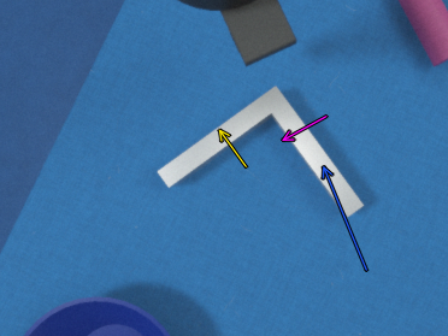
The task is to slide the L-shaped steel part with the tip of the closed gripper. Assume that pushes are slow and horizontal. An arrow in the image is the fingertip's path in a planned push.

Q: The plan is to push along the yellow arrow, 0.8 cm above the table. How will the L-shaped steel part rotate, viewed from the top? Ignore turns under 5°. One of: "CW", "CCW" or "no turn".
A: CW

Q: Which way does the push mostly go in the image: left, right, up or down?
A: up

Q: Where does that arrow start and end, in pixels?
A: From [246, 166] to [219, 130]
